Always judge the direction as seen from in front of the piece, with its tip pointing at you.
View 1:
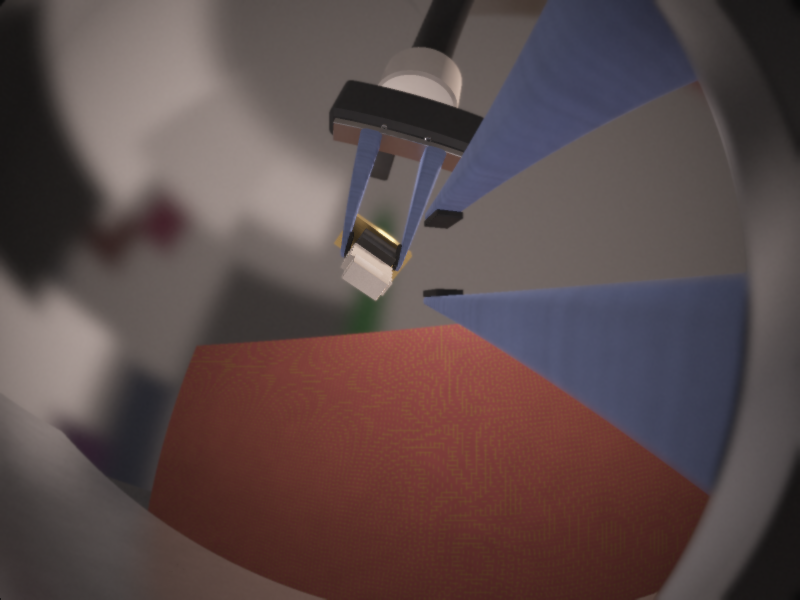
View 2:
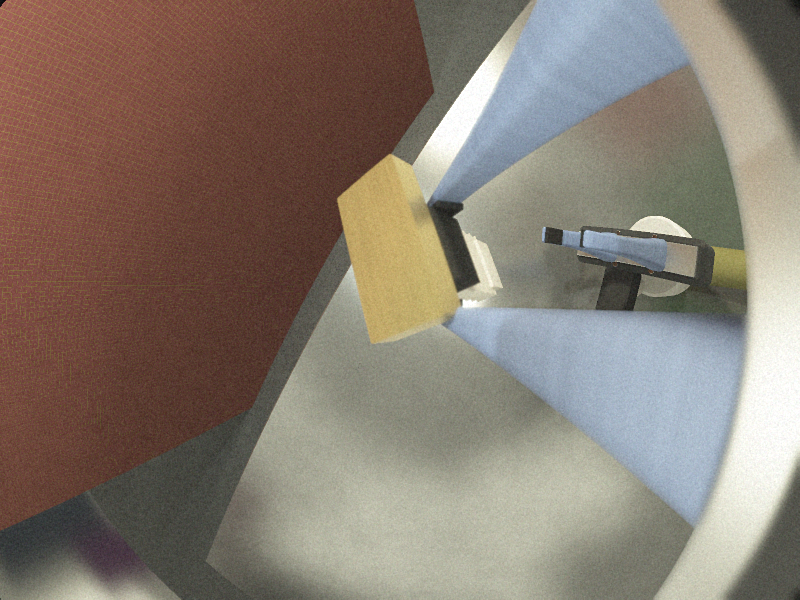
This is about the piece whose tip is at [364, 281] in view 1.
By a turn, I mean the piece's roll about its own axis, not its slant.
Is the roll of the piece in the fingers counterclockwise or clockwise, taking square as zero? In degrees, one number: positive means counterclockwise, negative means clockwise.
-21
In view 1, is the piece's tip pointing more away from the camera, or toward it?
toward
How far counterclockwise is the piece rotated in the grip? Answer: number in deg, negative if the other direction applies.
-21
